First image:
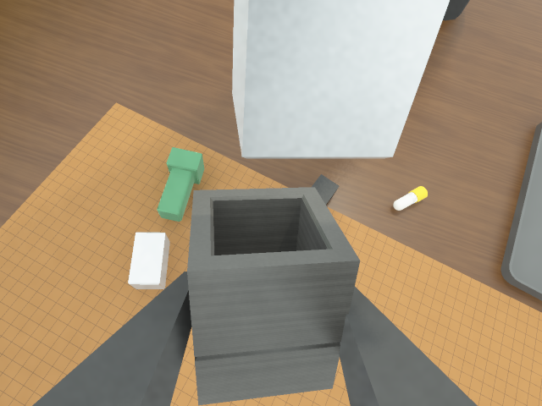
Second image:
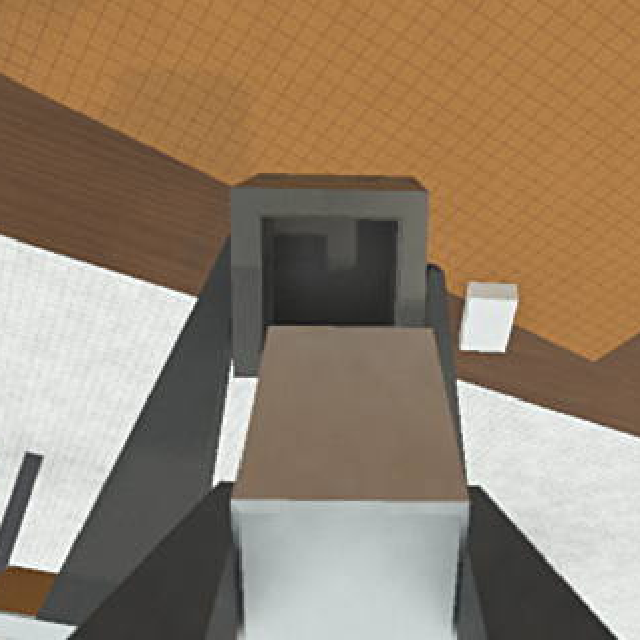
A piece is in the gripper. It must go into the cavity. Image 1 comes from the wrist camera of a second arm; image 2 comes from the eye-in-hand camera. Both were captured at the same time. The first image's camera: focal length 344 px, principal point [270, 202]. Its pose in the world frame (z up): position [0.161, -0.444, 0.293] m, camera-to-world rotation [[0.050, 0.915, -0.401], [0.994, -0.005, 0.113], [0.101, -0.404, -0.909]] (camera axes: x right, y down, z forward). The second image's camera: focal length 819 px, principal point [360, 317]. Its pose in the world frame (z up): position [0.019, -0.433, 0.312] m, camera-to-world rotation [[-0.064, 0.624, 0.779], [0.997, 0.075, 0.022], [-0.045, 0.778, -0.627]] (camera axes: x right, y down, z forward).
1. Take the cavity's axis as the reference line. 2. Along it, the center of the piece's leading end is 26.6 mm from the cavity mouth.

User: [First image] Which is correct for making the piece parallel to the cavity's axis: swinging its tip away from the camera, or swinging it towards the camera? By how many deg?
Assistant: Towards, 10°
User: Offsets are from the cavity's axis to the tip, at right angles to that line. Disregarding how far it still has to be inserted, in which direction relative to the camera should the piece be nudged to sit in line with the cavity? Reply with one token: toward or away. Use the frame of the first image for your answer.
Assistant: away
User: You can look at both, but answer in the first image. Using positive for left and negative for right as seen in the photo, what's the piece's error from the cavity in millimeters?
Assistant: -6.5 mm
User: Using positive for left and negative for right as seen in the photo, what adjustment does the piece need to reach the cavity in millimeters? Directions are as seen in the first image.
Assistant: +6.5 mm
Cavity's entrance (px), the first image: [264, 220]
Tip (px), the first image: [302, 125]
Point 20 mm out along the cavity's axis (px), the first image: [268, 141]
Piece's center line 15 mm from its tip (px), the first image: [317, 36]
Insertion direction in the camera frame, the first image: [-0.05, 0.88, 0.47]
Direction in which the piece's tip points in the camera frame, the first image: [-0.09, 0.77, 0.63]
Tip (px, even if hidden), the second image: [349, 395]
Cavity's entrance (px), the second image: [328, 287]
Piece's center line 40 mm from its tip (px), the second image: [348, 577]
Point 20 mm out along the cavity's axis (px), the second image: [324, 312]
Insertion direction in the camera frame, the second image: [0.00, -0.23, 0.97]
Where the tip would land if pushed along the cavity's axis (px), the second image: [350, 348]
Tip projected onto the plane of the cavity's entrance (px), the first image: [291, 246]
